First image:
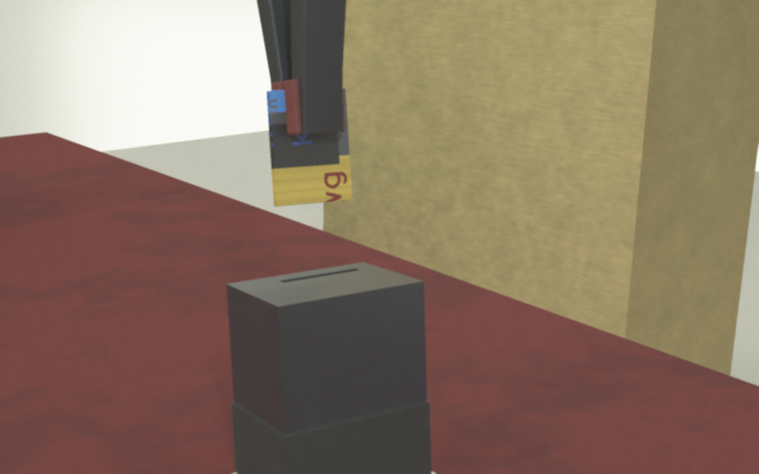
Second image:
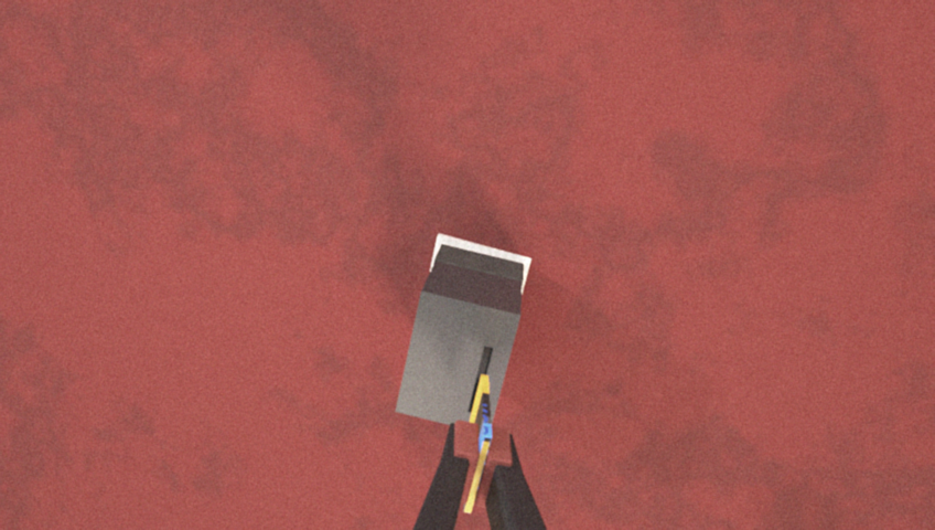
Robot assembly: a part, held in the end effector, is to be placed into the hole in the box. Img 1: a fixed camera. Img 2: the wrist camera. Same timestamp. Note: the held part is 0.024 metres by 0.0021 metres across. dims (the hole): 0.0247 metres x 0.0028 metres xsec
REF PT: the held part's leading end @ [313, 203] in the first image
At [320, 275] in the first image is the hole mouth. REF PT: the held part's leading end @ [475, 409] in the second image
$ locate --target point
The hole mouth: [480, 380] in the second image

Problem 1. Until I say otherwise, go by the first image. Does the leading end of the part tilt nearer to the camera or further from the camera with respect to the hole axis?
nearer

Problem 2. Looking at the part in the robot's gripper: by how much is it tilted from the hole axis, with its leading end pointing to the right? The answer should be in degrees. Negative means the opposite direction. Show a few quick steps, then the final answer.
Leading end at [313, 203]
10 mm back along its center line: [311, 167]
If it were straight, that would be at [312, 167]
The difference has a component of 0.7 px to the left
At about 3.55 px/mm, that's 0.7 / 3.55 = 0.2 mm
Its rear end leans asin(0.2 / 10) = 1° that way, so its leading end points to the right
Answer: 1

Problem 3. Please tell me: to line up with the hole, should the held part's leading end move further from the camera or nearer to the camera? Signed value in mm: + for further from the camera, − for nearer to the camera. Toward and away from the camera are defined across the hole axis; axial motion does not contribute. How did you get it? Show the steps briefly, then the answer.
The first image: leading end at [313, 203], hole at [320, 275]
The second image: leading end at [475, 409], hole at [480, 380]
Let g be the gap along the axis, d the offset away from the first image's camera, and s the offset to the right in the first image
s ≈ -0.8 mm
In the first image it looks 20.5 mm out along the axis: 0.98 g + 0.22 d = 20.5
In the second image it looks 0.0 mm across the axis (right is positive): 0.84 d - 0.54 s = 0.0
Solving: g = 21.0 mm, d = -0.5 mm
Answer: 0.5

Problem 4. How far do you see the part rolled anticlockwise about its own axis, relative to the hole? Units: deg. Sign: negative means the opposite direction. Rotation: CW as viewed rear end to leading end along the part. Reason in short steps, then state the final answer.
Across its leading end, its midline runs from [275, 206] to [350, 199]
Matched to the hole, that would run from [275, 206] to [350, 199]
So it's rolled about 0°
Answer: 0
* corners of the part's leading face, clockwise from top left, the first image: [273, 206], [348, 199], [352, 199], [277, 206]
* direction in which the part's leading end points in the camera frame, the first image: [0.06, 0.99, 0.09]
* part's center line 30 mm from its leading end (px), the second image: [477, 470]
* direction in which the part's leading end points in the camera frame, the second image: [0.00, -0.34, 0.94]
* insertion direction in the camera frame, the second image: [0.09, -0.29, 0.95]
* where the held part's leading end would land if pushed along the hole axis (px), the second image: [480, 377]
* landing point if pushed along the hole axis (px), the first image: [317, 275]
